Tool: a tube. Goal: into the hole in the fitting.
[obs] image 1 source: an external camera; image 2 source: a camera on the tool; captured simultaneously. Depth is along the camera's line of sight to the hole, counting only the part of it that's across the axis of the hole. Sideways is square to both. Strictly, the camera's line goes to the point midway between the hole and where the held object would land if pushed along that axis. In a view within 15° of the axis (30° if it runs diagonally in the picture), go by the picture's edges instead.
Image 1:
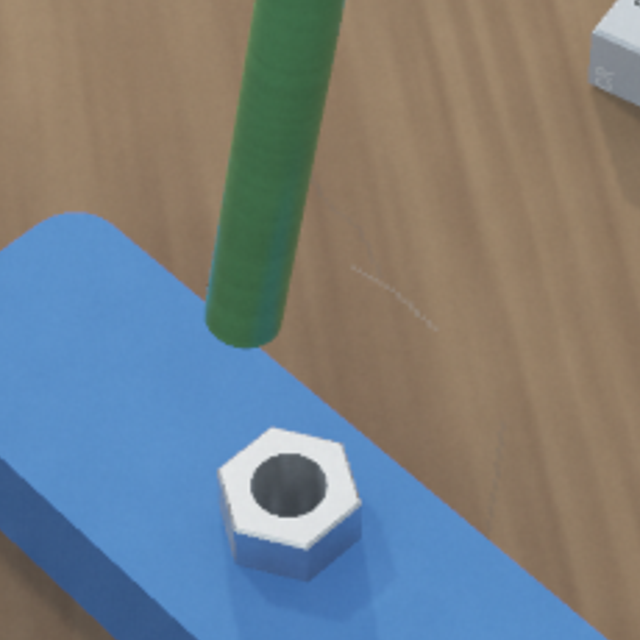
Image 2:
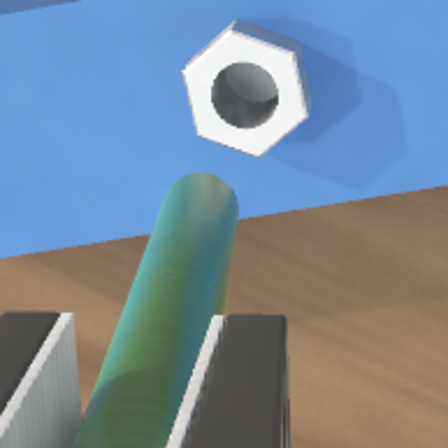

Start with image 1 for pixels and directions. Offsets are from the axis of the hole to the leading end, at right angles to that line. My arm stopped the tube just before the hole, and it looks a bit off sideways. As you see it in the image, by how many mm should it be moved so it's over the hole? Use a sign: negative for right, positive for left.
-4.4 mm
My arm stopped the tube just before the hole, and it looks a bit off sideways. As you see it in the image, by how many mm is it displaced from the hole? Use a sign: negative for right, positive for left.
+4.4 mm
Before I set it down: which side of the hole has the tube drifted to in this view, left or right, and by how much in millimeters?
Left, 4.4 millimeters
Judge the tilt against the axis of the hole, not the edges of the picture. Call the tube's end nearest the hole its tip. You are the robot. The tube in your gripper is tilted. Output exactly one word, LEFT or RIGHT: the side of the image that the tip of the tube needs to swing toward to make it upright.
RIGHT
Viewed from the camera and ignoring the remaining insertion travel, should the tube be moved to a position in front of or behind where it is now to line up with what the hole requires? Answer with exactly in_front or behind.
behind
